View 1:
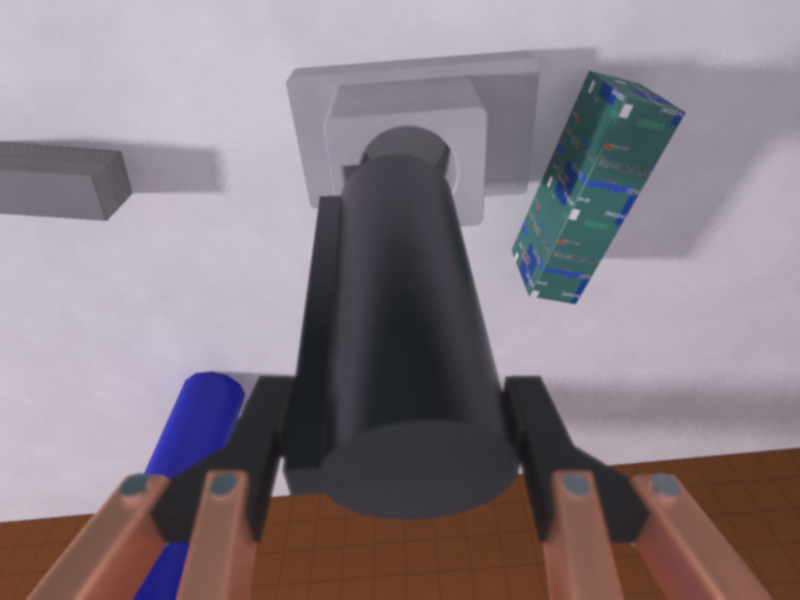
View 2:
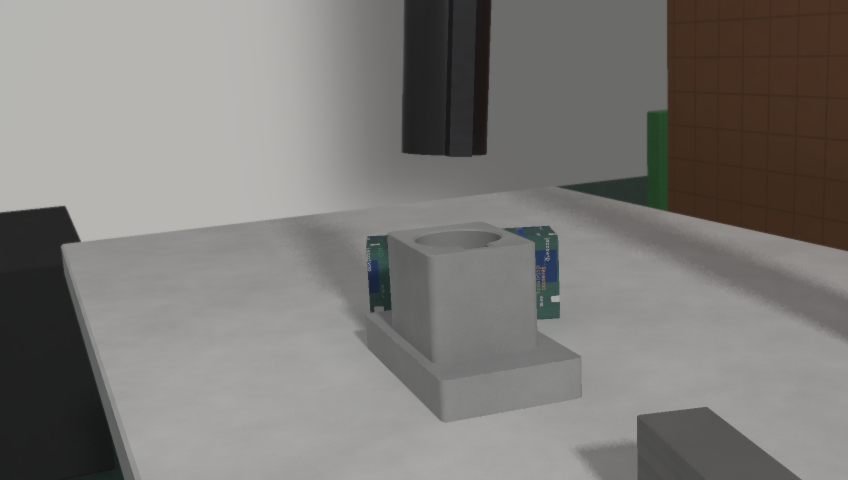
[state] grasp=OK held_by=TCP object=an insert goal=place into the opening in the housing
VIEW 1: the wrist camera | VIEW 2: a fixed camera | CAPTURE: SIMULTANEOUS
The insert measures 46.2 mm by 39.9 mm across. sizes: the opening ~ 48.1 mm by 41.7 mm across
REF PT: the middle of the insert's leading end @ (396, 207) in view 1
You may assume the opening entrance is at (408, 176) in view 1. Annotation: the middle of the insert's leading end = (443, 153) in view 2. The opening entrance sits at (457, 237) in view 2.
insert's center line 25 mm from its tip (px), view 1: (400, 249)
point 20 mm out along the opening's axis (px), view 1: (410, 197)
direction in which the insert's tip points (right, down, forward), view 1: [-0.05, -0.68, 0.73]
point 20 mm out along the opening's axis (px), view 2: (456, 196)
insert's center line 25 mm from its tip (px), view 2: (445, 98)
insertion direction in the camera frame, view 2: [0.05, 0.98, 0.20]
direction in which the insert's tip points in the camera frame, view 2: [-0.02, 0.99, 0.15]
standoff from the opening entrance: 41.7 mm
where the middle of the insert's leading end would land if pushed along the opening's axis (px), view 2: (448, 240)
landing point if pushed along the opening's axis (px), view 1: (395, 161)
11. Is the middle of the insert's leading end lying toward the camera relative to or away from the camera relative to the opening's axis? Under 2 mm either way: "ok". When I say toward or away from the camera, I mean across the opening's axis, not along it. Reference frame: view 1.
toward
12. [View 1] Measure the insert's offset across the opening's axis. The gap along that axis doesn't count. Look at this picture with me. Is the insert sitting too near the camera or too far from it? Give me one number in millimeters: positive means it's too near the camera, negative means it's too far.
+7.0 mm
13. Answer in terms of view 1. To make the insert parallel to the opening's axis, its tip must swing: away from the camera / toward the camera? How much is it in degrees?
away, 5°
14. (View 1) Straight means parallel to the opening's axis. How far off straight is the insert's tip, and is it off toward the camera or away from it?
5°, toward the camera
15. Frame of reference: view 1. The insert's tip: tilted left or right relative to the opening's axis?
left
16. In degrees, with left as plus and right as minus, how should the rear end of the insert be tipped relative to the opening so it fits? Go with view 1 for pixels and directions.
+2°
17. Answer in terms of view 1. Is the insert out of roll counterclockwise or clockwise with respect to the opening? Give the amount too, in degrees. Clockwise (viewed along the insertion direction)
clockwise, 4°
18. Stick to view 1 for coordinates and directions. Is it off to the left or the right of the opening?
left
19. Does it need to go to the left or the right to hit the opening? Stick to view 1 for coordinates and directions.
right
